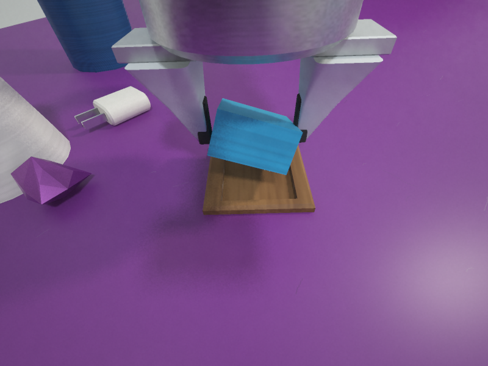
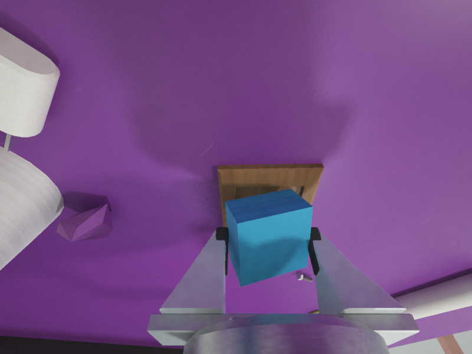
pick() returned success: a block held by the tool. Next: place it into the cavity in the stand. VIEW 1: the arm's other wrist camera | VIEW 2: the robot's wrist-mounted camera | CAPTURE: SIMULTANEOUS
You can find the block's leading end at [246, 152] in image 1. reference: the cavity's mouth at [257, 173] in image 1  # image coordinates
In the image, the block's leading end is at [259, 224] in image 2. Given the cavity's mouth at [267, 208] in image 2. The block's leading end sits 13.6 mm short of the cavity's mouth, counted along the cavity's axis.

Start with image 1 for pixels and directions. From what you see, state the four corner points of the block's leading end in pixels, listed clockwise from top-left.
[214, 134], [274, 149], [286, 175], [207, 155]

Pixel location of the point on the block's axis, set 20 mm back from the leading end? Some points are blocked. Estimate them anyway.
[256, 115]

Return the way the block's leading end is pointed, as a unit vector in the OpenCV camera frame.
[-0.27, 0.87, 0.42]

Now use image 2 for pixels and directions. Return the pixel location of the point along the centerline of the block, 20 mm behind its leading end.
[274, 245]

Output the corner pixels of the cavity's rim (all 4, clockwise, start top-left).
[235, 187], [304, 186], [293, 225], [236, 226]

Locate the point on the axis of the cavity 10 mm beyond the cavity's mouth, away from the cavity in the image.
[269, 221]

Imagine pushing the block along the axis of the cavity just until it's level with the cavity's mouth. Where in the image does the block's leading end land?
[257, 205]

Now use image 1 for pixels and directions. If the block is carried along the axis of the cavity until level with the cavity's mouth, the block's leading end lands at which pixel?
[246, 170]

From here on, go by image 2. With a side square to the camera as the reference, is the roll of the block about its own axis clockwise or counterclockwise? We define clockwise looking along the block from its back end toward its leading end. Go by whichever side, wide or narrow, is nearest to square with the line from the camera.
clockwise

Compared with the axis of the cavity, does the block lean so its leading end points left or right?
left

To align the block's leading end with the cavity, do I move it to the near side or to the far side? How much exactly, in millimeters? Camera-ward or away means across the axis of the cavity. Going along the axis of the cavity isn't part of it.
far side, 3 mm

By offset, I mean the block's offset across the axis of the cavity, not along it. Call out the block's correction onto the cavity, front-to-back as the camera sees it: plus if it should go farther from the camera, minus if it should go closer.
+3 mm

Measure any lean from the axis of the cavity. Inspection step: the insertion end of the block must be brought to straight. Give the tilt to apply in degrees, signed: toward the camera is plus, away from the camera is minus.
19°

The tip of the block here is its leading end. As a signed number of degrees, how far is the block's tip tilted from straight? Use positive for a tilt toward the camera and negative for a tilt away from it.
-19°

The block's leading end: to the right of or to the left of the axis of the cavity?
left

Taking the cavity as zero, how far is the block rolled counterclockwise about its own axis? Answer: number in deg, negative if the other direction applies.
-1
